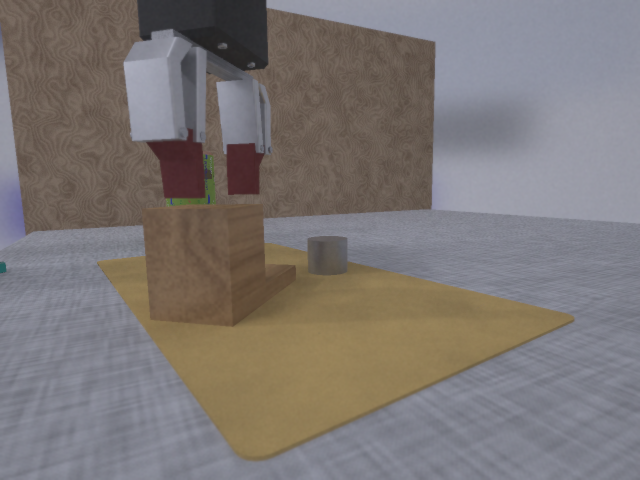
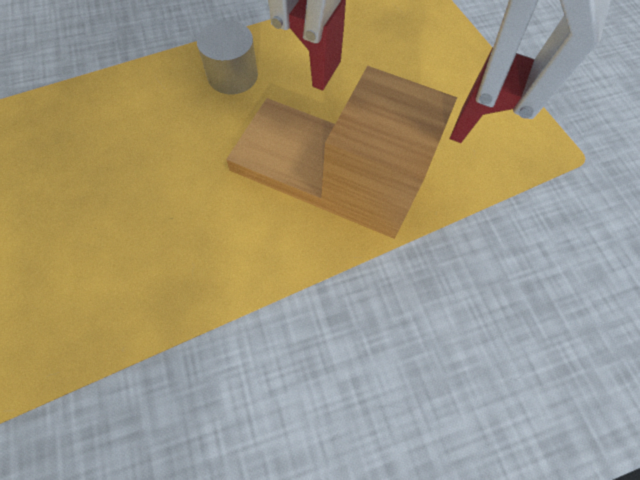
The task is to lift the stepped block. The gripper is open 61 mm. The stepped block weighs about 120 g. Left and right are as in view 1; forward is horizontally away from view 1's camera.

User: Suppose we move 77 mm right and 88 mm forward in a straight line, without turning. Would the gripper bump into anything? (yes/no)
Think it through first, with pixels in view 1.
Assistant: Path of the gripper's tip: [218, 196] to [340, 191]
Height above the table: 69 mm to 69 mm
Nothing is in the way.
Answer: no
